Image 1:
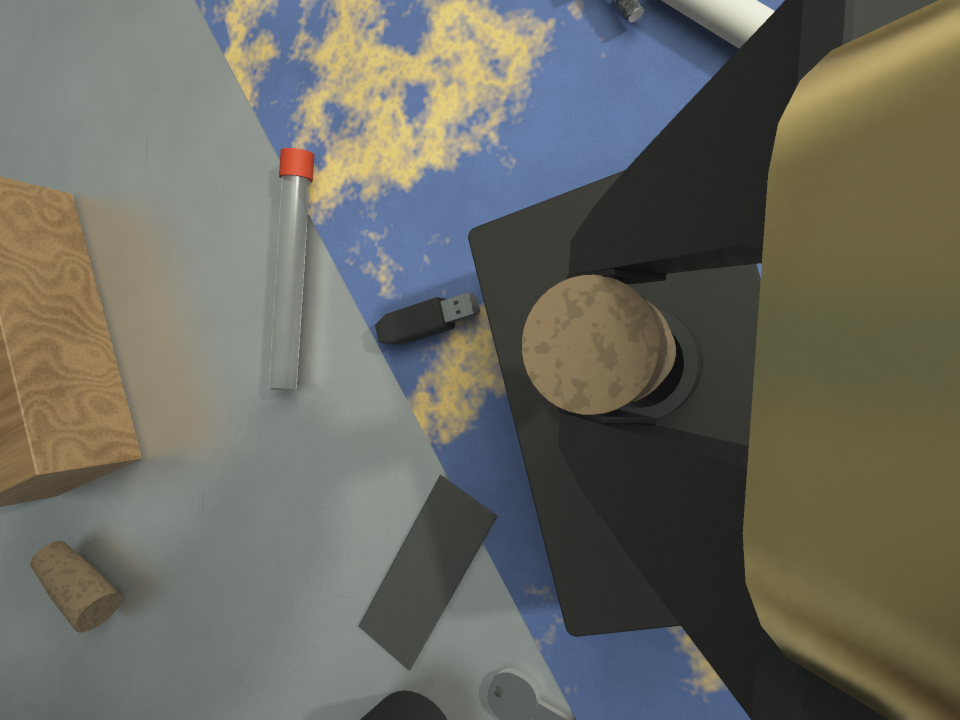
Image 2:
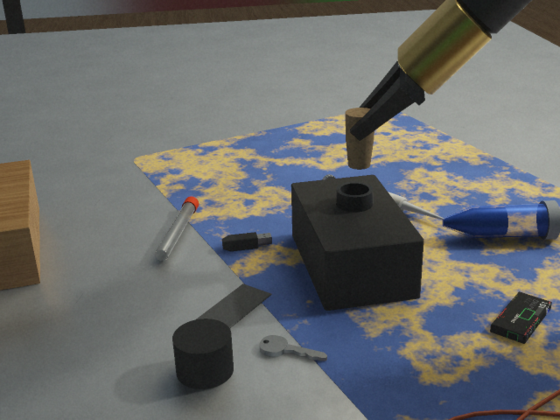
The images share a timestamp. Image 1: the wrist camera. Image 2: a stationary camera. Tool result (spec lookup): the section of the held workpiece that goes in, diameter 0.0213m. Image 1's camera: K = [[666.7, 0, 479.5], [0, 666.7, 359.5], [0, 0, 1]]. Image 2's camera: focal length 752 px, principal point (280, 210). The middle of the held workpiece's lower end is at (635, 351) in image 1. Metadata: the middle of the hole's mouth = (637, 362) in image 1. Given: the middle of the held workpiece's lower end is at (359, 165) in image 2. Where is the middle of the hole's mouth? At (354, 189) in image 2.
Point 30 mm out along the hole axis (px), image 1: (610, 363)
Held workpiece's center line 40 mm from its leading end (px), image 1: (591, 345)
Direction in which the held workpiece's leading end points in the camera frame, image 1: [0.40, 0.01, 0.92]
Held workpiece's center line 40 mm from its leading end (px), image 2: (360, 115)
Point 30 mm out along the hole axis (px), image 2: (355, 153)
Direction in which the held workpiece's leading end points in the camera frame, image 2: [0.03, 0.90, 0.43]
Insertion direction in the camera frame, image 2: [0.03, 0.89, 0.45]
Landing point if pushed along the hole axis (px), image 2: (358, 187)
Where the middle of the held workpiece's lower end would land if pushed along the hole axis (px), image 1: (649, 352)

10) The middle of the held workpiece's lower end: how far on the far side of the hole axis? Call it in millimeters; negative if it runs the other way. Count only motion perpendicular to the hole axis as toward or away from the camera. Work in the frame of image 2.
2.7
